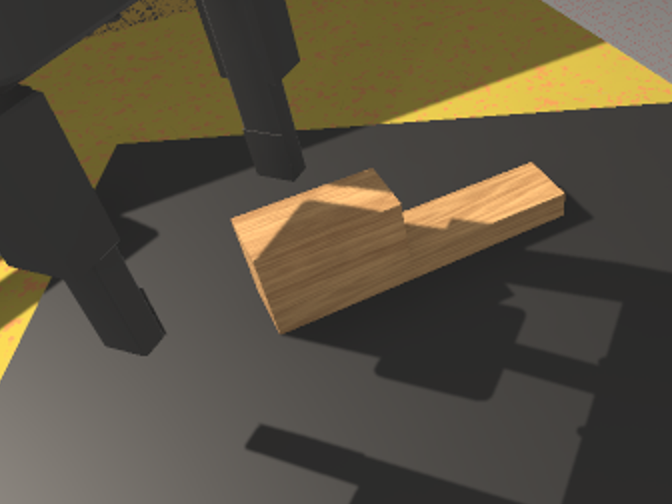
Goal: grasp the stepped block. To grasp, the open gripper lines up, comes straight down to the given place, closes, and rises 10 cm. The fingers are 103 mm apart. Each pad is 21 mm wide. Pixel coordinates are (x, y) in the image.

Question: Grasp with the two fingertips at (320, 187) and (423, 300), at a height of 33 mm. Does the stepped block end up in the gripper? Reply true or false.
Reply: true
